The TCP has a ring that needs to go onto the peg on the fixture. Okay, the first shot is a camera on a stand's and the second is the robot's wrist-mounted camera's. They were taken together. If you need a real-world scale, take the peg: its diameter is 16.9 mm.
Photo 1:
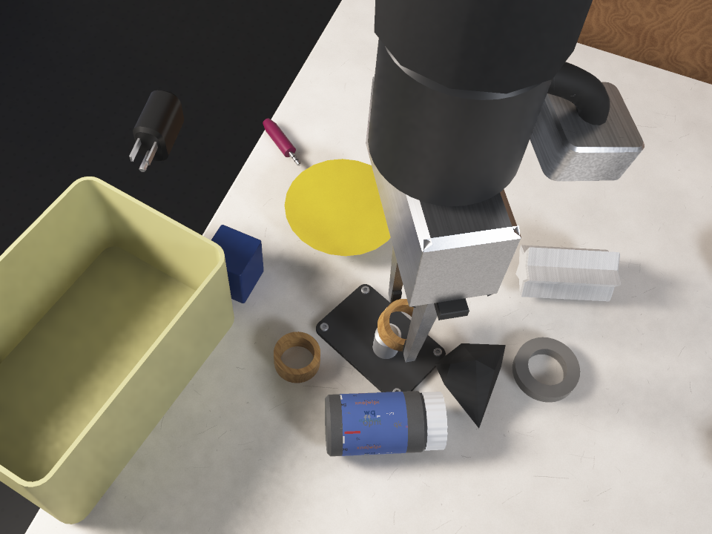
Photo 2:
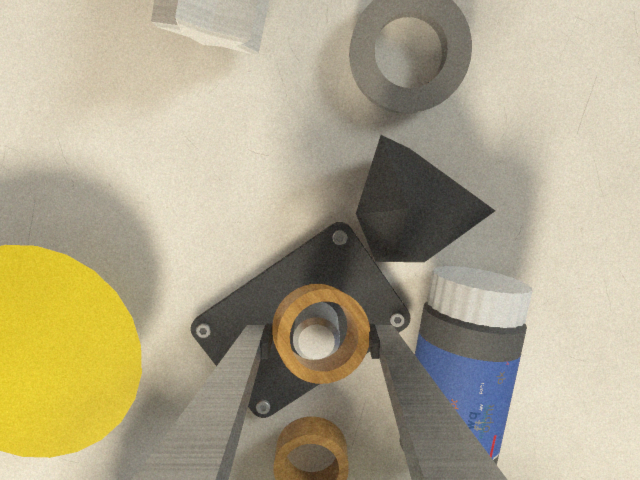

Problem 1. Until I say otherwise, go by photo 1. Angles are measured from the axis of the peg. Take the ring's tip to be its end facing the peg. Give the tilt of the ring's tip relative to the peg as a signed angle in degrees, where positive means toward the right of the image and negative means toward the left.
-12°
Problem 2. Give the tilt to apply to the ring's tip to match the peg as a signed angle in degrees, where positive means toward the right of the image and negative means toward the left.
+12°
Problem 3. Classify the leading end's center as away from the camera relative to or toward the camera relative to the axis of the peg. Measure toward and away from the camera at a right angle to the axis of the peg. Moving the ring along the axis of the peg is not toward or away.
Away
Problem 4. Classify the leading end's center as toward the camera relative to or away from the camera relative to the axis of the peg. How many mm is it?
Away, 3 mm
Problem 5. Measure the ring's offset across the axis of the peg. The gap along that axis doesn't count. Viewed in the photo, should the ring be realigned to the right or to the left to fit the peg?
Left
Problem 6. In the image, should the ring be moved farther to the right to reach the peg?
No
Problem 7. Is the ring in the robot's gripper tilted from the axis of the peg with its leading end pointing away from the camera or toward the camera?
Away
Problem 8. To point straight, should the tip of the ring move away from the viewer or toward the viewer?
toward
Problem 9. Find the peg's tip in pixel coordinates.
[388, 333]
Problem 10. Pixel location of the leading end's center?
[400, 328]
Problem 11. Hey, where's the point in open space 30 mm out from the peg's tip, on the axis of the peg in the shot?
[393, 311]
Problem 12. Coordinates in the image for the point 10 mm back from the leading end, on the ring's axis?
[404, 323]
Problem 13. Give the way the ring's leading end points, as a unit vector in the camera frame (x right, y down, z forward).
[-0.24, 0.34, 0.91]
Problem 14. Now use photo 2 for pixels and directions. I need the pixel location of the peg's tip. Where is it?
[316, 341]
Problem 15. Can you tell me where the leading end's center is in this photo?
[315, 327]
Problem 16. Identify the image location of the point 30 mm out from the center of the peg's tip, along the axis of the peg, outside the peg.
[315, 380]
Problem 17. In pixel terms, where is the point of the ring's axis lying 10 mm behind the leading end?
[321, 333]
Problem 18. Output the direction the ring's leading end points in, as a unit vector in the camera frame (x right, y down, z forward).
[-0.20, -0.03, 0.98]
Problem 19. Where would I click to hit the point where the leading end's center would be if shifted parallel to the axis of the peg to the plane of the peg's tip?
[315, 322]
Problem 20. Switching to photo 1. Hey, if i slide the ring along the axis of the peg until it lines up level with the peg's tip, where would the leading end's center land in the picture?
[399, 331]
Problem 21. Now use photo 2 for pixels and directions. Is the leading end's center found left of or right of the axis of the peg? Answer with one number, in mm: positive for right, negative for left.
0
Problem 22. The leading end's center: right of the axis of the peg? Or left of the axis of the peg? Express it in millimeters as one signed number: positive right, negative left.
0
